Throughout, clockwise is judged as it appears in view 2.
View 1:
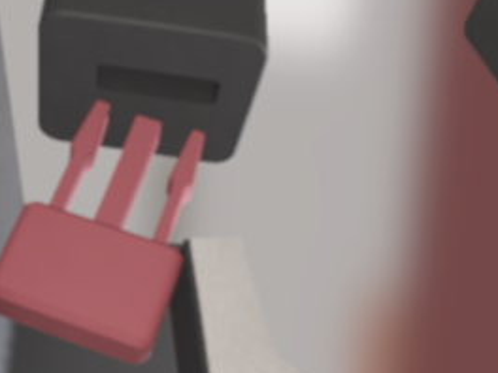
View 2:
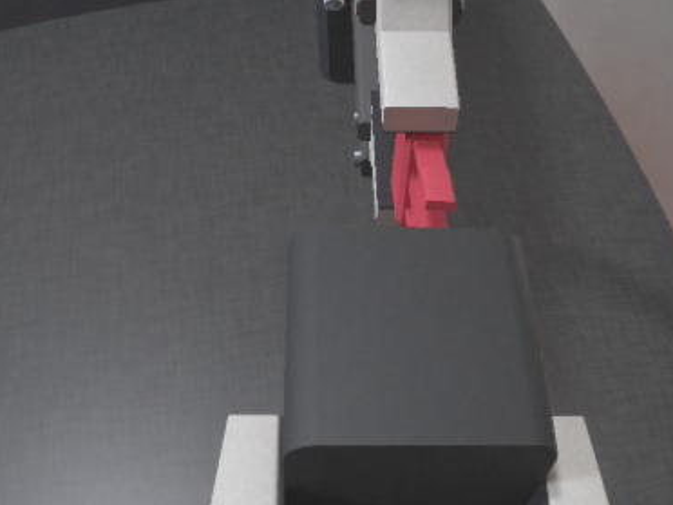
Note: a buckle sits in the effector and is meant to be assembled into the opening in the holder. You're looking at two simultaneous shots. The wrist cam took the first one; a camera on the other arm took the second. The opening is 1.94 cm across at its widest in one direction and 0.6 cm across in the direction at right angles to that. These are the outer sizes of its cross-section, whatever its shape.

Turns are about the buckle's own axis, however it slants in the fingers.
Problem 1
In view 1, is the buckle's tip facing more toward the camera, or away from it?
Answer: Away
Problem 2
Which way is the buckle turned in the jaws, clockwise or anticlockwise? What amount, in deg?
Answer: Clockwise, 4°
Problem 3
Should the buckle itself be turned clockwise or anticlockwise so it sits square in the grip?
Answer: Anticlockwise
